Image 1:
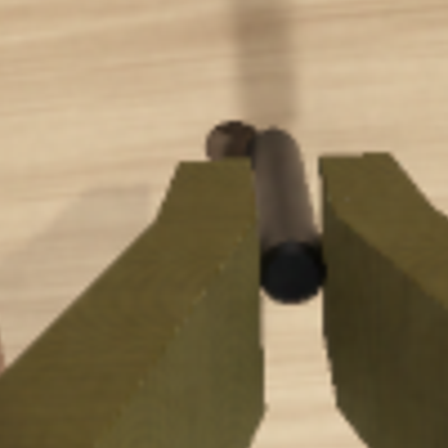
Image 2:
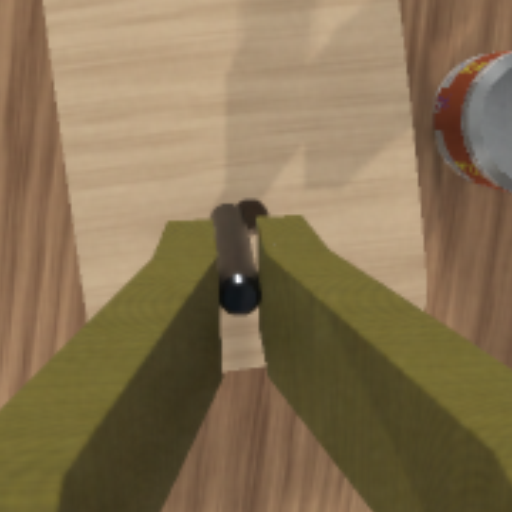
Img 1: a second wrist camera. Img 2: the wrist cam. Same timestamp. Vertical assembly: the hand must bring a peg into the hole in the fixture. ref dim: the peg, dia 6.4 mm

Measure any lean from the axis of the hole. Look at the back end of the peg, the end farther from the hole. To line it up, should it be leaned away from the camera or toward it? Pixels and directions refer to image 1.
Away
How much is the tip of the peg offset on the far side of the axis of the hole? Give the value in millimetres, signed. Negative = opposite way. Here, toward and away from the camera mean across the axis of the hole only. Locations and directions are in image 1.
0
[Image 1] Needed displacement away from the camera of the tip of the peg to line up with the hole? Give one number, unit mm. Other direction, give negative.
0
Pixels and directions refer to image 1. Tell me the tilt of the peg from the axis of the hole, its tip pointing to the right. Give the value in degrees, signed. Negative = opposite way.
-2
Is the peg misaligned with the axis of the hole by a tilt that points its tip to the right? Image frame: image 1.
No
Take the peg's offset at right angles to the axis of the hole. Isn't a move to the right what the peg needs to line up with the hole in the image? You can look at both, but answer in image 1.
No
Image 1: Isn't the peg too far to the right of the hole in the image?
Yes
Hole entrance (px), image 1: (234, 147)
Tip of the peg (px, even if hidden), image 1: (272, 153)
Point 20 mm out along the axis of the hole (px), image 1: (232, 237)
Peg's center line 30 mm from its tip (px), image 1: (287, 244)
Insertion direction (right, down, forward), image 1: [0.03, -0.59, 0.81]
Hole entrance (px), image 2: (250, 217)
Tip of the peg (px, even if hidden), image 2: (227, 219)
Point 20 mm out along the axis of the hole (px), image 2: (263, 229)
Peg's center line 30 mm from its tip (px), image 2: (236, 277)
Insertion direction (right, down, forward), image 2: [-0.04, -0.24, 0.97]
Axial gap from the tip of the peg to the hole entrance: 2 mm
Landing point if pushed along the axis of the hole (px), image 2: (226, 218)
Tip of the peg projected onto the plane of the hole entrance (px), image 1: (272, 146)
